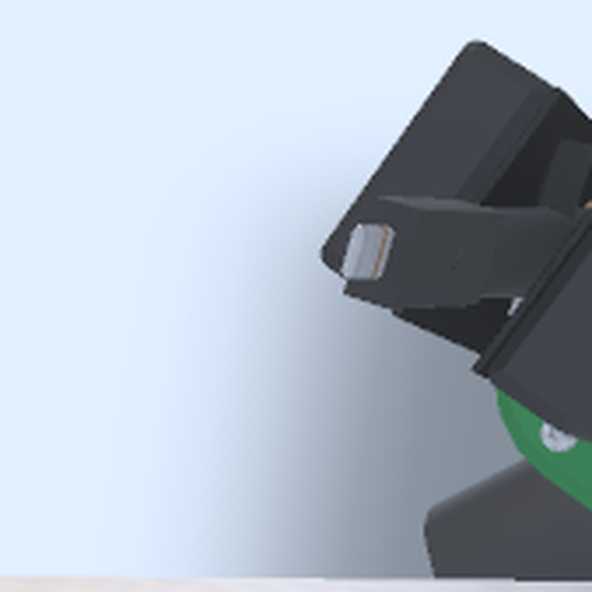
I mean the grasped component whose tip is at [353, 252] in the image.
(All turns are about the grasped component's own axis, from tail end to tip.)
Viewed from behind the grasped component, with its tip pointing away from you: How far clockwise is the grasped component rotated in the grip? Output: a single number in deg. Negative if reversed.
+17
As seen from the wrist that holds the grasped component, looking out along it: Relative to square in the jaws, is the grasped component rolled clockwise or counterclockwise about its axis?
Clockwise
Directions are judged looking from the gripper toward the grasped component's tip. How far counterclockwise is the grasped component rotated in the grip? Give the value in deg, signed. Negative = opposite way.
-17
